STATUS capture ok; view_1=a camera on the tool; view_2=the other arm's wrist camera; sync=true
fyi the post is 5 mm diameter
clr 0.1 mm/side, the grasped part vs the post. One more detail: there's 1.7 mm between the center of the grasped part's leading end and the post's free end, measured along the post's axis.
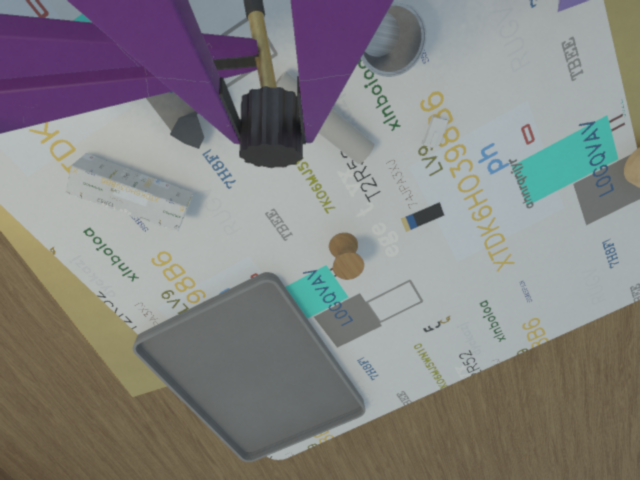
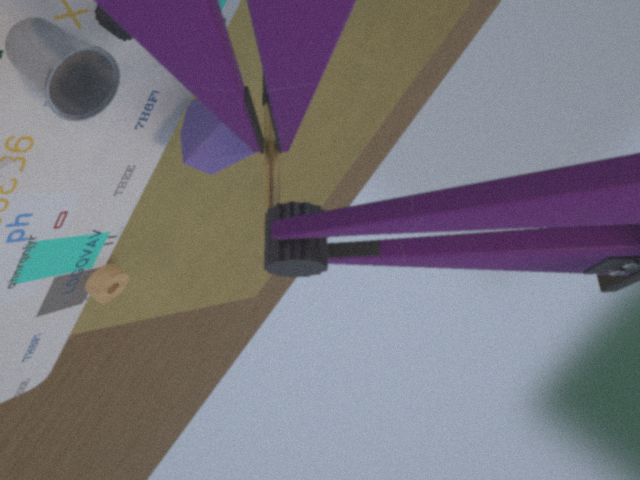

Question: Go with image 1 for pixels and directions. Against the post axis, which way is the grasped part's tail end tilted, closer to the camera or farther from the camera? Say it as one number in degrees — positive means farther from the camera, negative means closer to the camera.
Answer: -1
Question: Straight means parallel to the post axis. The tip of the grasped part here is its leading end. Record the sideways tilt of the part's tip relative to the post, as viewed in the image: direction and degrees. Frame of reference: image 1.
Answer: Right, 10°
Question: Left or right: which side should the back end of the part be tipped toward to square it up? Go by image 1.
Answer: Right
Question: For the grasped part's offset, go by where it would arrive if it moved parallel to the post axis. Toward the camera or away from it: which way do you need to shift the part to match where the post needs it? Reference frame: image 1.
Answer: Away
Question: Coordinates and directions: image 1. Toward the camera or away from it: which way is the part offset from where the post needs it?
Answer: Toward
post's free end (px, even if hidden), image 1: (272, 108)
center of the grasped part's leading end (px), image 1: (272, 102)
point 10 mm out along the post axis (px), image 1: (278, 139)
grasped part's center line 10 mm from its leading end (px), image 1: (271, 135)
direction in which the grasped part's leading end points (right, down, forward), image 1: [-0.01, -0.98, 0.21]
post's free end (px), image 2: (271, 209)
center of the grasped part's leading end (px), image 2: (295, 214)
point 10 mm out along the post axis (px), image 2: (271, 242)
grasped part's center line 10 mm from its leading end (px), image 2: (296, 246)
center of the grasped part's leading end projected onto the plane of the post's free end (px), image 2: (295, 208)
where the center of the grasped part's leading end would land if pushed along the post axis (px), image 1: (271, 97)
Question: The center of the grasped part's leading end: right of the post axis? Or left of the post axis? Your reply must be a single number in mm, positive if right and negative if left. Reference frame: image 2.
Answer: +6.9
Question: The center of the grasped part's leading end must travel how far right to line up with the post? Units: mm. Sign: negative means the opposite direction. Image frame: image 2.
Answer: -6.9
